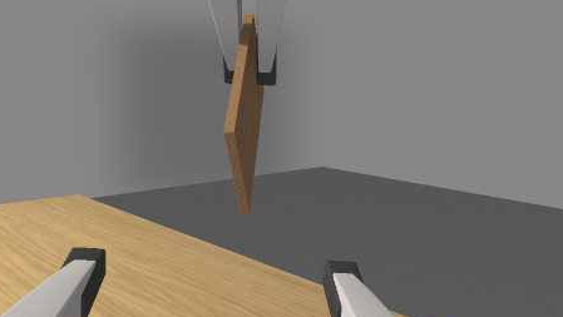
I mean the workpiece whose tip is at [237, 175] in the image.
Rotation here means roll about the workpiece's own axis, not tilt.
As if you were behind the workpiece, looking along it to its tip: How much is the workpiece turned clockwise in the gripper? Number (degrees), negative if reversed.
+6

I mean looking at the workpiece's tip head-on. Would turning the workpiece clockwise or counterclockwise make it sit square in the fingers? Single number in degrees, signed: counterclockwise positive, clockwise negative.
-6

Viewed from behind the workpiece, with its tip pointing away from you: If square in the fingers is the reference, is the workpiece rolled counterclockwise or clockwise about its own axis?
Clockwise

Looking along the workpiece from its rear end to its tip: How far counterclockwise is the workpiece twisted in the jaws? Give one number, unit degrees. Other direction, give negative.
-6
